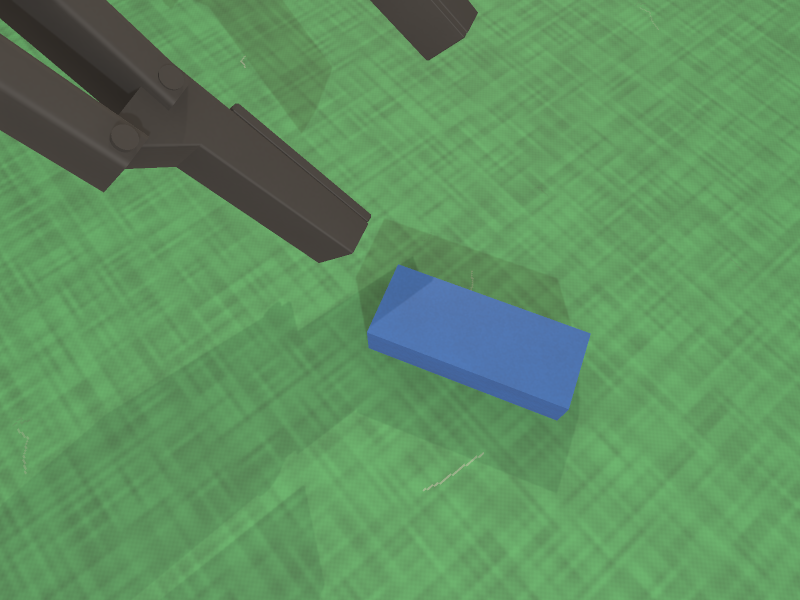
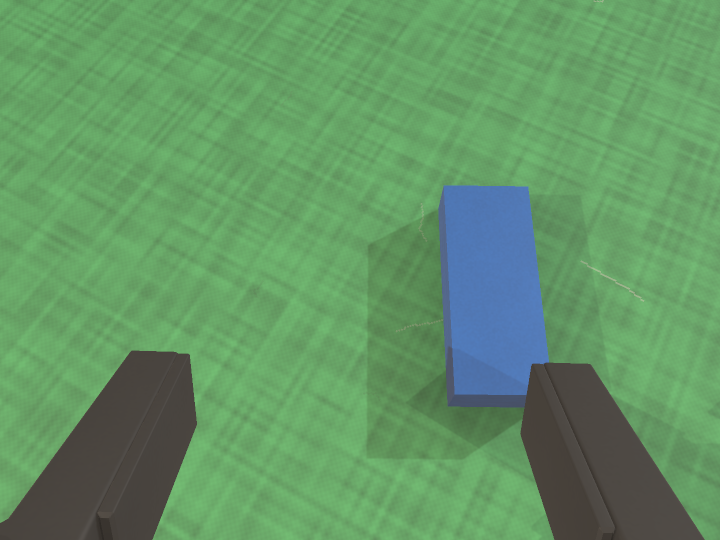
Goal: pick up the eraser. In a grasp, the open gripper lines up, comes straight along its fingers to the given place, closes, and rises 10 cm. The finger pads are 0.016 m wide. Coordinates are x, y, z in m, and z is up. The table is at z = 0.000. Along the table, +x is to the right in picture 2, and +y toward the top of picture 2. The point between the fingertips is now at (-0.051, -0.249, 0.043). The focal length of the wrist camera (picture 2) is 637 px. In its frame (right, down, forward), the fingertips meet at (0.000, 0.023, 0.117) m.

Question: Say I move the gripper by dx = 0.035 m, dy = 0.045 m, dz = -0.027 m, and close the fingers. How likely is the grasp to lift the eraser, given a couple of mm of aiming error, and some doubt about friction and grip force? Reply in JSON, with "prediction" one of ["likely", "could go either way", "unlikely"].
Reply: {"prediction": "could go either way"}
